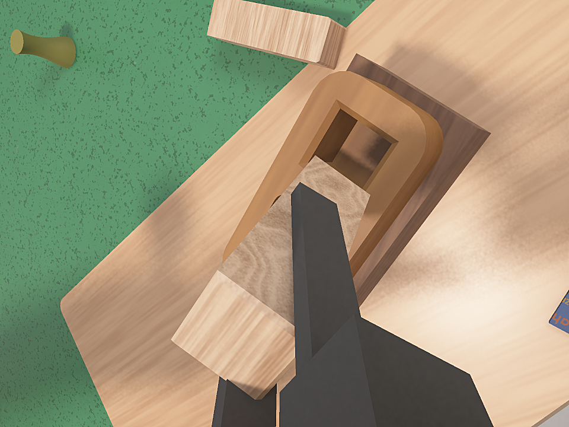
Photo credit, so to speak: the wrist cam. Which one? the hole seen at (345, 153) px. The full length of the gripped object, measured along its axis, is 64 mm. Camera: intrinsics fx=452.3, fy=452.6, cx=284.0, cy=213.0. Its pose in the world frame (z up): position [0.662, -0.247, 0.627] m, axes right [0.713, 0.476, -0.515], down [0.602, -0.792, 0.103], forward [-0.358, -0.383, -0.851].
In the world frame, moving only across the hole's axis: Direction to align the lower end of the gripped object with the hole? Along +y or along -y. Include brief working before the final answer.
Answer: Move toward the bottom of the picture ≈ -12.9 mm, along [0.62, -0.78, 0.00]
Move to the far side ≈ 2.0 mm, along [-0.78, -0.62, 0.00]
y: -12.9 × -0.78 + 2.0 × -0.62 = 8.8 mm
Answer: +y
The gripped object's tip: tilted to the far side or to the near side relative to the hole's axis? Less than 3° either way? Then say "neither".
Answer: far side
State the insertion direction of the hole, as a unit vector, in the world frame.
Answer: [0.00, 0.00, -1.00]
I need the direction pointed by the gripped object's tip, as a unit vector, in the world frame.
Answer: [-0.34, 0.12, -0.93]
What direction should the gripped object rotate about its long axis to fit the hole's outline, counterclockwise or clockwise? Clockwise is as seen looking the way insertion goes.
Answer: counterclockwise
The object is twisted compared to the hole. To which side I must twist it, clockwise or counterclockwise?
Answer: Counterclockwise
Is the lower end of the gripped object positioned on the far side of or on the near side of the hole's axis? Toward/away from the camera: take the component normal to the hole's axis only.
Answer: near side
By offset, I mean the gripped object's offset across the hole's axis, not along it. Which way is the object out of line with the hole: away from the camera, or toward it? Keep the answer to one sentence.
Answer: It is out of line toward the camera.
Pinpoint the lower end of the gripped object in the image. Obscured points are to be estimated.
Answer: (324, 198)
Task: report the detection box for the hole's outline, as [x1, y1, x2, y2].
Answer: [305, 107, 389, 199]
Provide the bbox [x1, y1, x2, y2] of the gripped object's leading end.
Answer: [286, 159, 365, 235]
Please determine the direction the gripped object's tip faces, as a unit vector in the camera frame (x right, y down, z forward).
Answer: [0.30, -0.39, 0.87]
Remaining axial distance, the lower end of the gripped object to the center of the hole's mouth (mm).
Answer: 21.0 mm
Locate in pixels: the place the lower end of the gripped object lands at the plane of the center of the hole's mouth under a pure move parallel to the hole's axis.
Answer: (353, 193)
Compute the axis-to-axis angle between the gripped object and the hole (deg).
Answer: 21
